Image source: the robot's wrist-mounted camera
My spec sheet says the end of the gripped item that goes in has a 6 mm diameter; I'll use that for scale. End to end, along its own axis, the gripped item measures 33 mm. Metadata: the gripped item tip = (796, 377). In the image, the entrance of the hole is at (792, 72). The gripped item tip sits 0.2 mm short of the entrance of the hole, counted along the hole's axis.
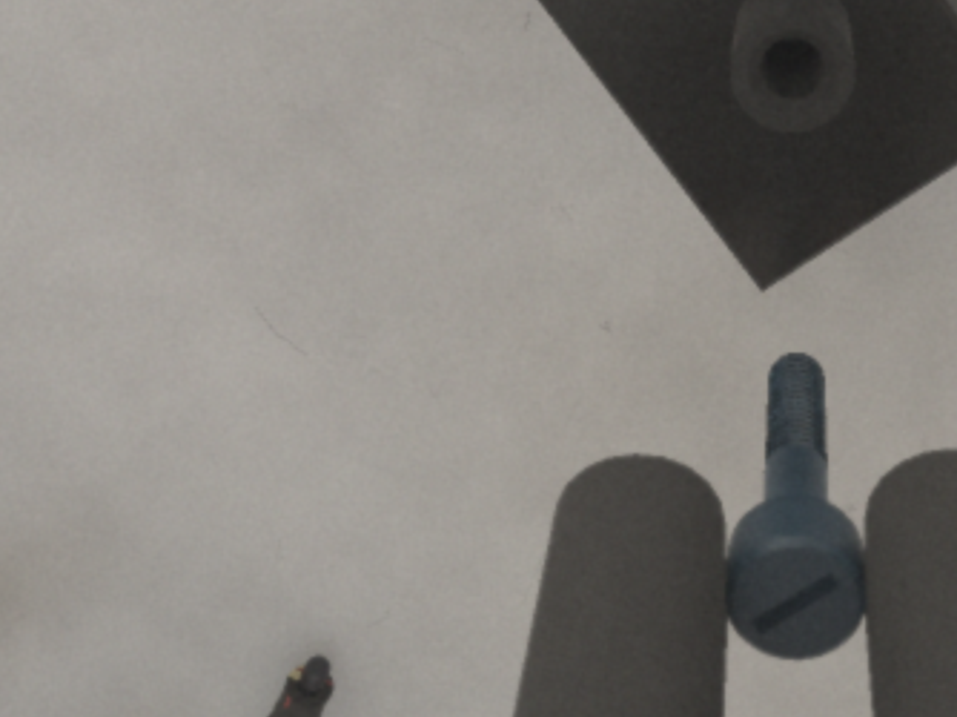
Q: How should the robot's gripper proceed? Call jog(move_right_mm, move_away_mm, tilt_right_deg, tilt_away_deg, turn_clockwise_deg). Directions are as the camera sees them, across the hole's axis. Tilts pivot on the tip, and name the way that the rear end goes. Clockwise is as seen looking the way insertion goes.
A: jog(-0.1, -32.8, 0, 0, 0)
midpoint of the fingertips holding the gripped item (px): (795, 556)
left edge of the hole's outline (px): (760, 73)
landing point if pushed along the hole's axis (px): (796, 376)
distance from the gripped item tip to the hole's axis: 33 mm
